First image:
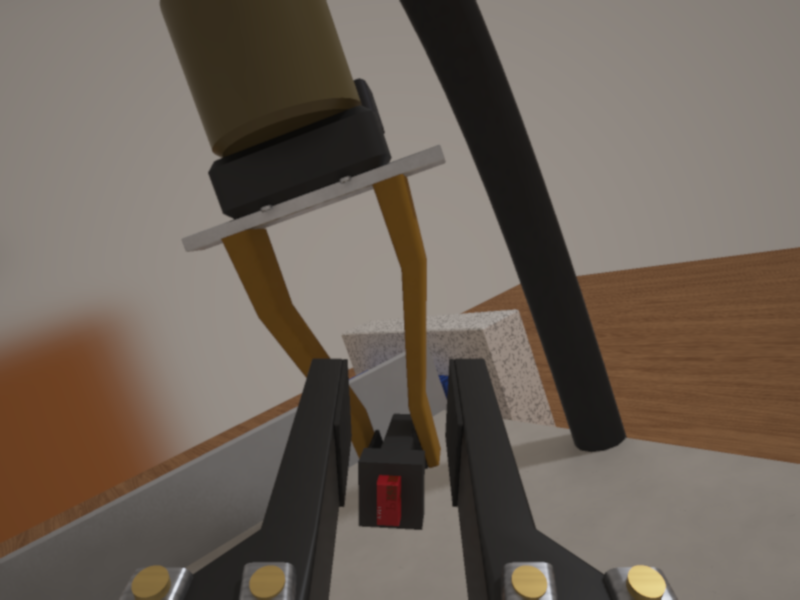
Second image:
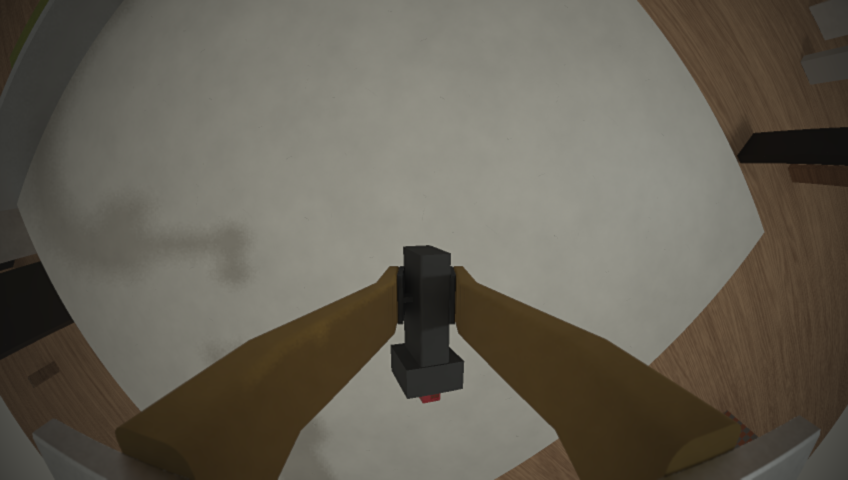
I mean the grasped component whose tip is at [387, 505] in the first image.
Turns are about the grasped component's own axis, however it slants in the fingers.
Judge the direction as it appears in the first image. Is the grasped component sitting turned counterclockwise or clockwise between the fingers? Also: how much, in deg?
clockwise, 19 degrees

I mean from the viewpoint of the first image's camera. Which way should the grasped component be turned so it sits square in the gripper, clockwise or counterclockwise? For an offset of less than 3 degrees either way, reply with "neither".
counterclockwise

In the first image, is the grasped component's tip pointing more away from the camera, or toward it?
toward

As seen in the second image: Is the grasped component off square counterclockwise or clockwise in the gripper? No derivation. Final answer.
counterclockwise
